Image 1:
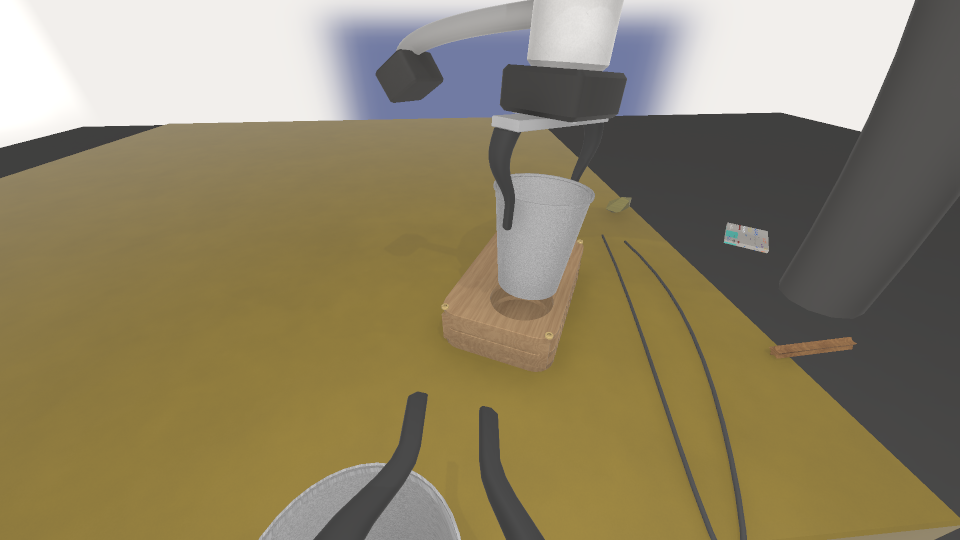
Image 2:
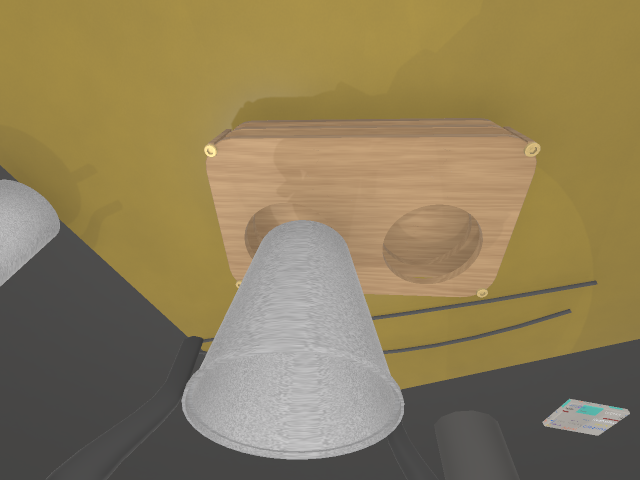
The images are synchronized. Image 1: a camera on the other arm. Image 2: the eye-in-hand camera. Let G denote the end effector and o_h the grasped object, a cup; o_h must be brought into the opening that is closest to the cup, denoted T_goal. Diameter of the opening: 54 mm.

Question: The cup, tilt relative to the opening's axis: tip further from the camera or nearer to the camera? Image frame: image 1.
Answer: Nearer
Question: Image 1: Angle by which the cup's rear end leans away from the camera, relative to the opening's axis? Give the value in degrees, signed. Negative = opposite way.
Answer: 4
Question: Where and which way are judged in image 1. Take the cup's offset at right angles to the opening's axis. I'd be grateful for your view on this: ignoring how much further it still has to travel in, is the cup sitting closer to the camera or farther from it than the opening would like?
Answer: farther
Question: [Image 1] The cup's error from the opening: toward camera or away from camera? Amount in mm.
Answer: Away from camera, 9 mm.
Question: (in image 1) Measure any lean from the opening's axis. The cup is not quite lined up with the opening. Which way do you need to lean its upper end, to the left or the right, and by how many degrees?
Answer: To the left, 3°
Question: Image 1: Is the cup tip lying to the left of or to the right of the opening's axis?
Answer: Right
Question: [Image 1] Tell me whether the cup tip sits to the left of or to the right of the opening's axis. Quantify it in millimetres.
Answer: 4 mm right
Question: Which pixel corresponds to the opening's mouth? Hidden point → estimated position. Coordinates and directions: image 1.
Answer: (521, 298)
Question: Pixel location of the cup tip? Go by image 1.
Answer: (527, 282)
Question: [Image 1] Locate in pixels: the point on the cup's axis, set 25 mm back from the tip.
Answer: (531, 257)
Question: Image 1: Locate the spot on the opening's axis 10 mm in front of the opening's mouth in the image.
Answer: (522, 289)
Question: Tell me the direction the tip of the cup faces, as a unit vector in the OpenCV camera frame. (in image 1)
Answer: [-0.07, 0.85, 0.52]
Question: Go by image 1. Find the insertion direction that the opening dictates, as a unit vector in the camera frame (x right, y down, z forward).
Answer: [0.00, 0.82, 0.57]
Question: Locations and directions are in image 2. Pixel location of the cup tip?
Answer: (304, 258)
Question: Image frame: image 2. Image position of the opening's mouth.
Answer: (290, 244)
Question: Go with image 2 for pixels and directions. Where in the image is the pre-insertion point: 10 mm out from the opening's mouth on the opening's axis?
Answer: (287, 254)
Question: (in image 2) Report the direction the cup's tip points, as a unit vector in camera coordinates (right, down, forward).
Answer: [0.00, -0.58, 0.81]
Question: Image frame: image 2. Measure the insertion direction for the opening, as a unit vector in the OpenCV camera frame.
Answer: [0.08, -0.55, 0.83]
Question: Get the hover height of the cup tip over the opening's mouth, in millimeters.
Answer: 11
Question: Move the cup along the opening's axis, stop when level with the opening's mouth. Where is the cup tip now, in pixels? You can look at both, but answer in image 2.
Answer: (306, 247)
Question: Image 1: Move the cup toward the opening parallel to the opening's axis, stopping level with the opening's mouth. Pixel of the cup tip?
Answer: (526, 292)
